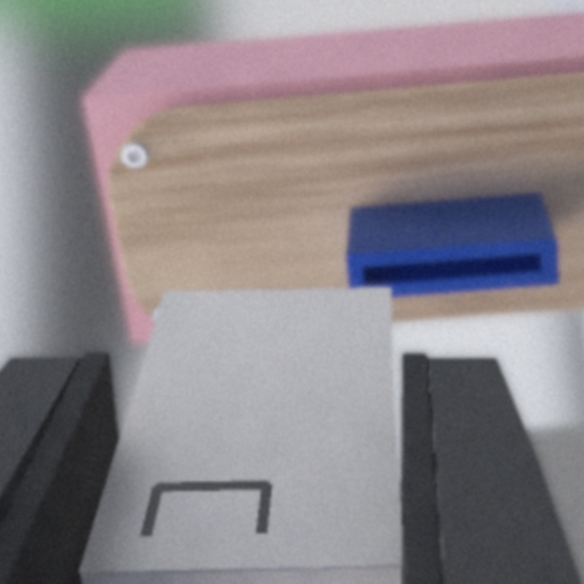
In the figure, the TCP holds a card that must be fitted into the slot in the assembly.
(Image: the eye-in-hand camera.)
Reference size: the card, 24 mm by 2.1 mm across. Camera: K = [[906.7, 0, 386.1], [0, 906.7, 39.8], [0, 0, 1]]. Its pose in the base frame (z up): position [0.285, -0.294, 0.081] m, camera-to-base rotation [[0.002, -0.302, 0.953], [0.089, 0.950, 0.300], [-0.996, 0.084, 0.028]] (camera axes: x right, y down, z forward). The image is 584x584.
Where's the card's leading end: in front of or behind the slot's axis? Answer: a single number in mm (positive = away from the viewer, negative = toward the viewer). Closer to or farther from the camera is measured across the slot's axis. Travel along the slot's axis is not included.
-12.2
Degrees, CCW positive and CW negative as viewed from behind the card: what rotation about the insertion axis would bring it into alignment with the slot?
5.1°
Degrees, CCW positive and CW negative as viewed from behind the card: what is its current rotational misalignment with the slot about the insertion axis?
-5.1°
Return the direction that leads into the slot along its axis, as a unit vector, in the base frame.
[1.00, 0.00, 0.00]
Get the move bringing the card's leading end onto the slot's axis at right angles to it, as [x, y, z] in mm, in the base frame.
[0.0, 14.5, -19.5]
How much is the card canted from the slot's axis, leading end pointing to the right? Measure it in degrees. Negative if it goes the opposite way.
-1.7
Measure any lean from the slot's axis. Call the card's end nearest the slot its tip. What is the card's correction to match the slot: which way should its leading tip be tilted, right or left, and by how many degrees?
Right, 1.7 degrees
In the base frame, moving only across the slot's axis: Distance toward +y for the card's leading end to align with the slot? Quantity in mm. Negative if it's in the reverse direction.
14.5
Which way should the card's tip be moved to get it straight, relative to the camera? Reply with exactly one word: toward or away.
away
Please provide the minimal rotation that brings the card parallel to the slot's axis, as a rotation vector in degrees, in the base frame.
[0, 1, 6]
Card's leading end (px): (278, 296)
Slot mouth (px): (452, 270)
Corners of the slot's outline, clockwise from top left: (362, 268), (541, 254), (542, 271), (364, 285)
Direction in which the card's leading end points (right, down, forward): [-0.03, -0.40, 0.91]
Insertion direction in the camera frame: [0.00, -0.30, 0.95]
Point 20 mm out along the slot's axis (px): (464, 362)
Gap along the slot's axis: 25.7 mm
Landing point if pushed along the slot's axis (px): (300, 186)
